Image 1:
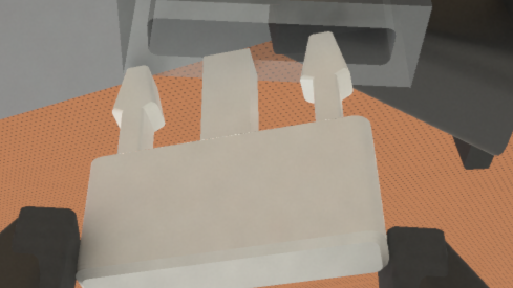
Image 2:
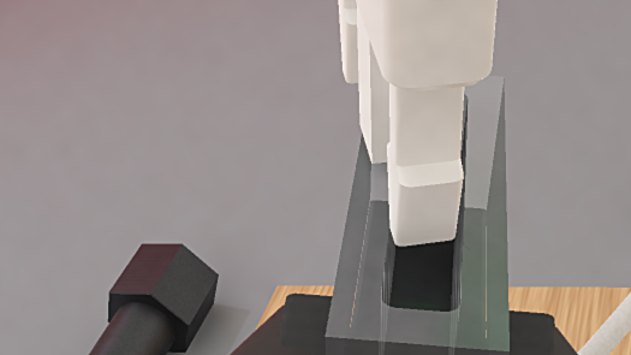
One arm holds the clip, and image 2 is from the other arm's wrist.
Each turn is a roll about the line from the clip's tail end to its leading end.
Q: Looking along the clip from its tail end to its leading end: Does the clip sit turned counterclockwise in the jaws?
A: yes
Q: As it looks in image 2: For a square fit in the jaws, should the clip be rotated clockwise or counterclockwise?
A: clockwise
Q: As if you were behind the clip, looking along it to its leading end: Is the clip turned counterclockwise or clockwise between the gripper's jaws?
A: counterclockwise
